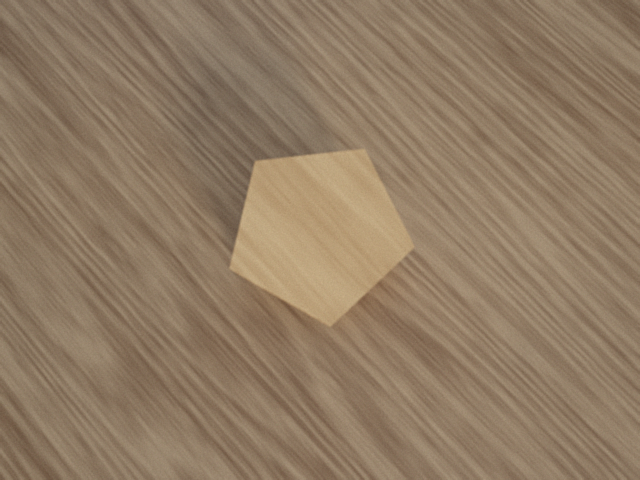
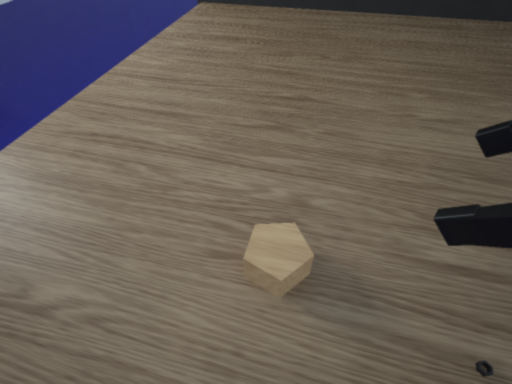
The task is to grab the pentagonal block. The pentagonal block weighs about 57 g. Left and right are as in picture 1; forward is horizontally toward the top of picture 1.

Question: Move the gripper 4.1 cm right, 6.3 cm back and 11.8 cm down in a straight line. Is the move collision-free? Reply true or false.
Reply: true
